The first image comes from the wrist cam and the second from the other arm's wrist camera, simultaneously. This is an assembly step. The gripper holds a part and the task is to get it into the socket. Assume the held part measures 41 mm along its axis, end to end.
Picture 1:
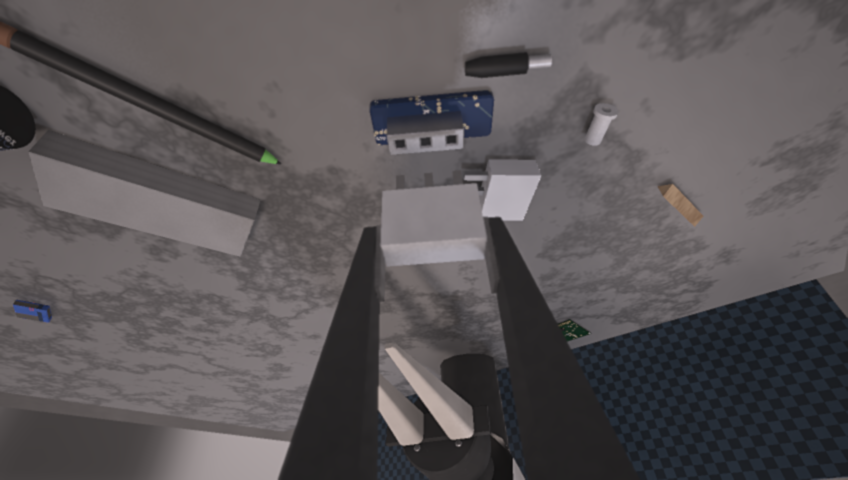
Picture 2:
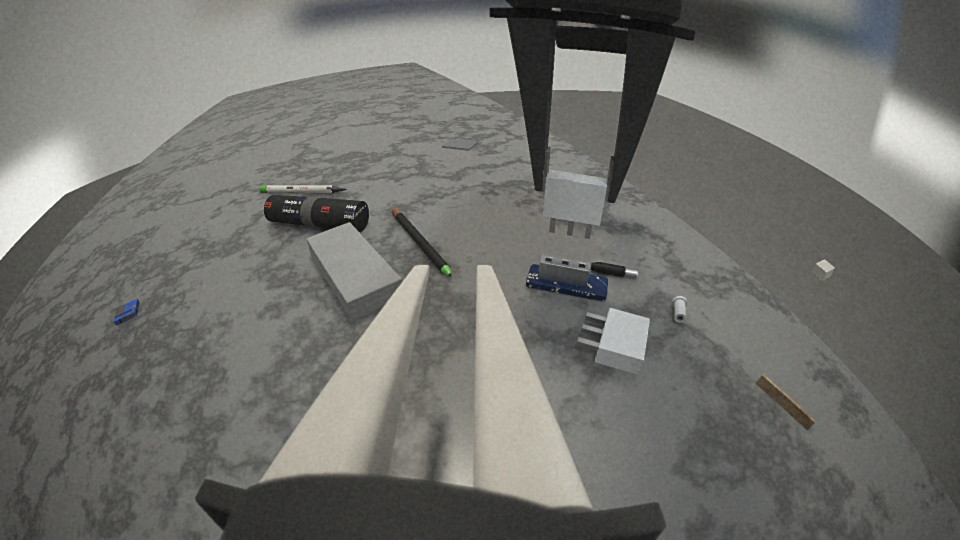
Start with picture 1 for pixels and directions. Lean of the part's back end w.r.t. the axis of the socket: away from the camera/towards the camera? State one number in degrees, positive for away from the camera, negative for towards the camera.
0
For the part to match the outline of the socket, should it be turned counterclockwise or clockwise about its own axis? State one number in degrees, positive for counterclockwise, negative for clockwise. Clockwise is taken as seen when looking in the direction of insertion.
0
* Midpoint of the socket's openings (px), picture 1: [425, 142]
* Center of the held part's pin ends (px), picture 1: [428, 176]
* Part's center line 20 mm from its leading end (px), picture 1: [431, 210]
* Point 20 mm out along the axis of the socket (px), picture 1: [428, 171]
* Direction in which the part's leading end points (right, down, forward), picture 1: [-0.04, -0.80, 0.60]
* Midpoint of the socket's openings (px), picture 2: [565, 261]
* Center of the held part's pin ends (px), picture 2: [569, 234]
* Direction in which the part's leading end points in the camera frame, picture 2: [0.00, 0.80, 0.61]
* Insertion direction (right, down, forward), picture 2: [0.00, 0.79, 0.61]
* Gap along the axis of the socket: 22.7 mm
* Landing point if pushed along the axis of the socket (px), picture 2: [565, 261]
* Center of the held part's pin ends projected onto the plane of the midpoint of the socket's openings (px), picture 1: [425, 142]
